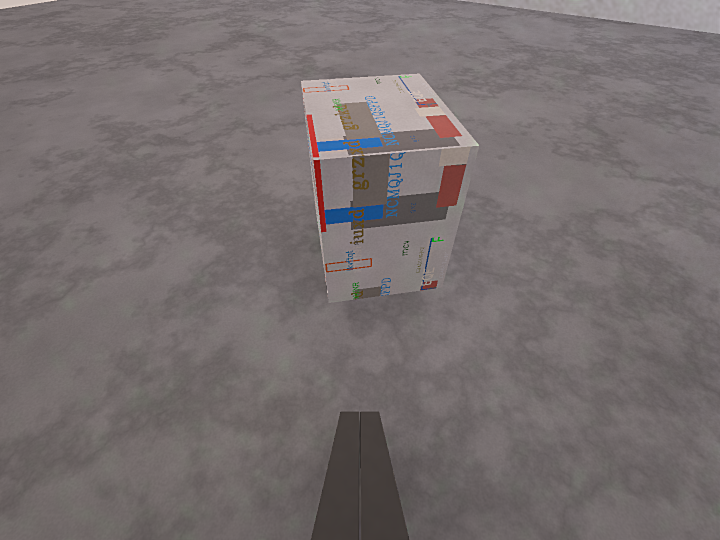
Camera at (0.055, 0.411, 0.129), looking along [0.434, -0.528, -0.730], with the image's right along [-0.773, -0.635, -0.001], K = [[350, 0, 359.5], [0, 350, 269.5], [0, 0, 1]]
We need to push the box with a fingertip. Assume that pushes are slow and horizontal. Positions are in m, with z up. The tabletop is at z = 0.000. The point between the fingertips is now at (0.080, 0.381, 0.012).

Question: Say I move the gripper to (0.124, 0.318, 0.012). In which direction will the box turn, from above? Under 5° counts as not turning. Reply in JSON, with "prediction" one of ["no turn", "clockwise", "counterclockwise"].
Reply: {"prediction": "no turn"}

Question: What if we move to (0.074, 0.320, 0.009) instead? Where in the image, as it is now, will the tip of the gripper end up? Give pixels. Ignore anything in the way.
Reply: (464, 322)

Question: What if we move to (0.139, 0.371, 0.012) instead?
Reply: (263, 315)
